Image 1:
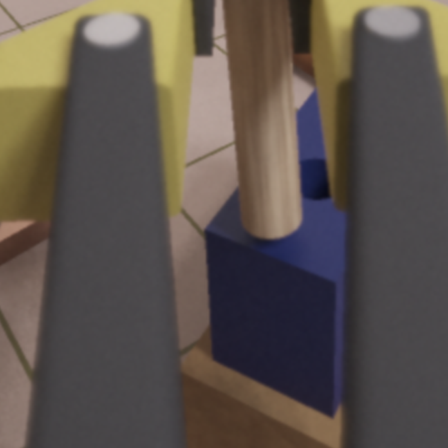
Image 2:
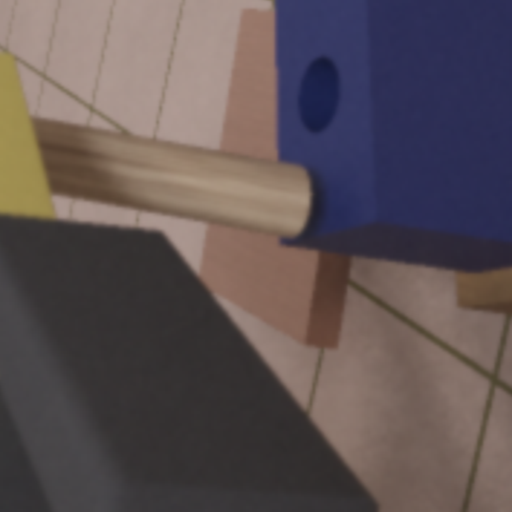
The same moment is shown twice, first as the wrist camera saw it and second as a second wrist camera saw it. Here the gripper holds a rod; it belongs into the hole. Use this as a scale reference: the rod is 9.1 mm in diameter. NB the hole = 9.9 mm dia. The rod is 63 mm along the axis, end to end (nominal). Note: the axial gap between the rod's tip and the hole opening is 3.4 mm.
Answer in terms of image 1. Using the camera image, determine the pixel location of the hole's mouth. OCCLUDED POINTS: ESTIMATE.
(316, 178)
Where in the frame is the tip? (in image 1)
(271, 217)
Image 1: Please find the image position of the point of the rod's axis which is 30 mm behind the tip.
(257, 38)
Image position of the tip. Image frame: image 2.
(293, 201)
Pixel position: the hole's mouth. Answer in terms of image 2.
(318, 94)
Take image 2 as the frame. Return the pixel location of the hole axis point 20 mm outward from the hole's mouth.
(173, 70)
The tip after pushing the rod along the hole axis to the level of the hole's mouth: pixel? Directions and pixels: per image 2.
(318, 205)
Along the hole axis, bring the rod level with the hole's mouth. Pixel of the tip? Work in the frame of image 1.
(271, 234)
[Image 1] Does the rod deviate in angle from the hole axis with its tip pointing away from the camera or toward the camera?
toward
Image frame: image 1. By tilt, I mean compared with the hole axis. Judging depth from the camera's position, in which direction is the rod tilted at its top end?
Away from the camera's position
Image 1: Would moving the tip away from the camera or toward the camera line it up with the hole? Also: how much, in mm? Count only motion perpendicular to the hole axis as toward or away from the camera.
away, 12 mm
